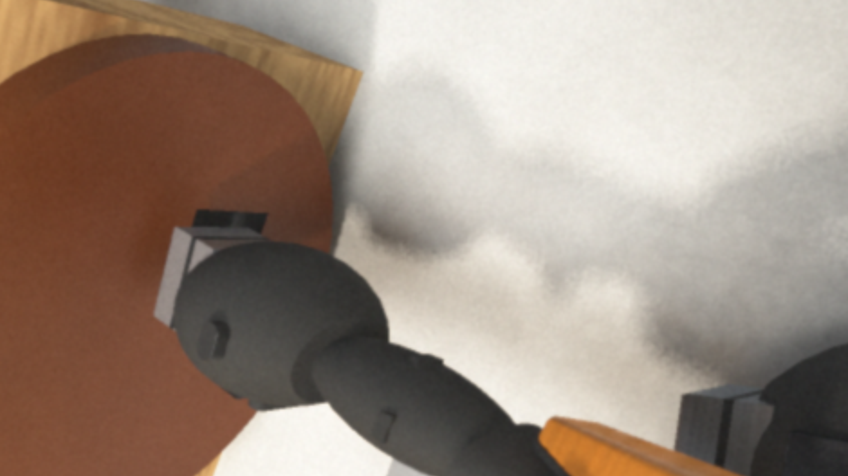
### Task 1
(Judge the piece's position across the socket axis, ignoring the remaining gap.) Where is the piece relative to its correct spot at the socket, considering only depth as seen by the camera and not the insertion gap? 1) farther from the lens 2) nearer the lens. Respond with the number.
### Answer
2
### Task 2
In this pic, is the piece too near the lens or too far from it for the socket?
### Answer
Too near
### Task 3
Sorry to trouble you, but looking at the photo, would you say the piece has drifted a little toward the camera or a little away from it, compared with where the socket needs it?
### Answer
toward
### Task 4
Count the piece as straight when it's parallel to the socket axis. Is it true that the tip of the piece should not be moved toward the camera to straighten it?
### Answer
No
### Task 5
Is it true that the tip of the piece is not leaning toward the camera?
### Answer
Yes
